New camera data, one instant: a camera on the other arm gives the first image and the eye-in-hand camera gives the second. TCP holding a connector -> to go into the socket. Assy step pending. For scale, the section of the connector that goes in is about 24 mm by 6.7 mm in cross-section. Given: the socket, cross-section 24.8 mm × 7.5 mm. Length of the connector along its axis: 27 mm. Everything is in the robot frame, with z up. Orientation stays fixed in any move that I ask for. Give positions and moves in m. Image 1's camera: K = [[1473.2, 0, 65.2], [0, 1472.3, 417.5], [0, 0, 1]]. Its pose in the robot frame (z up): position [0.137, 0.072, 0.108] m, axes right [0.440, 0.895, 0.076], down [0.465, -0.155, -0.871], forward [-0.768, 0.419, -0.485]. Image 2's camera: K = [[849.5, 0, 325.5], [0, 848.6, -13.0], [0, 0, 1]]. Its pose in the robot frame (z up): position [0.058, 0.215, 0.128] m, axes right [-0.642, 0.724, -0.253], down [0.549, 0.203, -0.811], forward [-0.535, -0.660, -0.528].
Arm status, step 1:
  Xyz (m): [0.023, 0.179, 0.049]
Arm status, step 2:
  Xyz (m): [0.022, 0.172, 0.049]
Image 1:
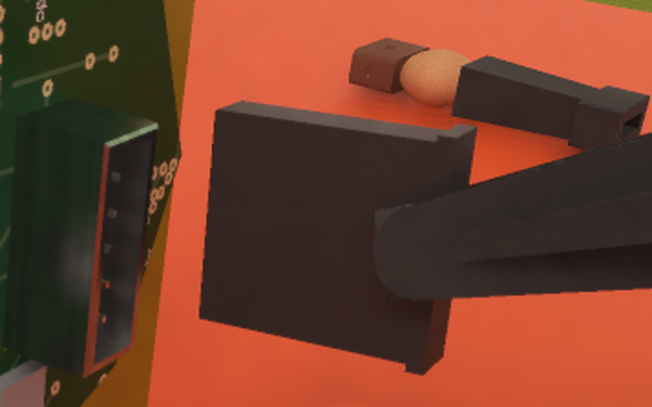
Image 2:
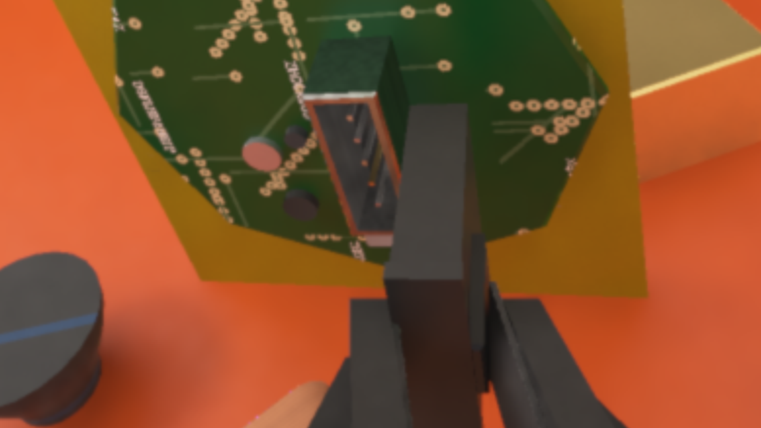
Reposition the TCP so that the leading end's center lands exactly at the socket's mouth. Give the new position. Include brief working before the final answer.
Now at [0.022, 0.172, 0.049]
Move by [0.002, -0.013, -0.003]
x: 0.022 + 0.002 = 0.024
y: 0.172 - 0.013 = 0.159
z: 0.049 - 0.003 = 0.046
=> [0.024, 0.159, 0.046]
